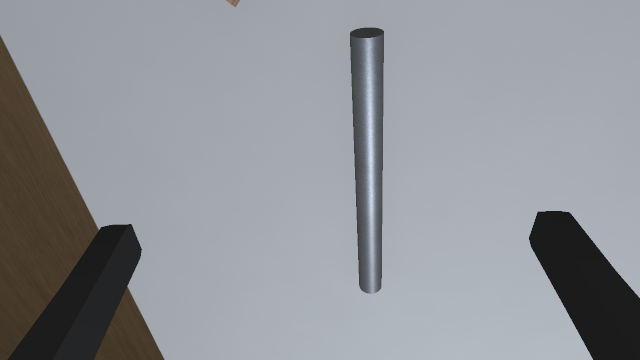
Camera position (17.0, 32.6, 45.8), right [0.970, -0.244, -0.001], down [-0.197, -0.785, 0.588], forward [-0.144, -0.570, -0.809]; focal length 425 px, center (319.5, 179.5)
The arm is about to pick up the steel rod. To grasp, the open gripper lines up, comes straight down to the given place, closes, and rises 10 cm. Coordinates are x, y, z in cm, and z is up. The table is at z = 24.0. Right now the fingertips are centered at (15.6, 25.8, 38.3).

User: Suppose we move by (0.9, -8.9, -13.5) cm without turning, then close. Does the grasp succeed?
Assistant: Yes

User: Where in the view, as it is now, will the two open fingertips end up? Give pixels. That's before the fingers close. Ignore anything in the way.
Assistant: (297, 183) and (453, 178)

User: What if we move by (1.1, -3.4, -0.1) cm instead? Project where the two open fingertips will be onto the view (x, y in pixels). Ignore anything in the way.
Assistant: (232, 310) and (568, 302)

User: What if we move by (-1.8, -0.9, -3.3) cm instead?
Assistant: (136, 195) and (430, 186)

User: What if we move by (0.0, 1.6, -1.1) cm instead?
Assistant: (120, 159) and (517, 145)

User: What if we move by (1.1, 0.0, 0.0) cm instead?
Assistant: (177, 229) and (581, 216)

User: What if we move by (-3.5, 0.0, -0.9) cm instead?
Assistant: (31, 236) and (381, 226)
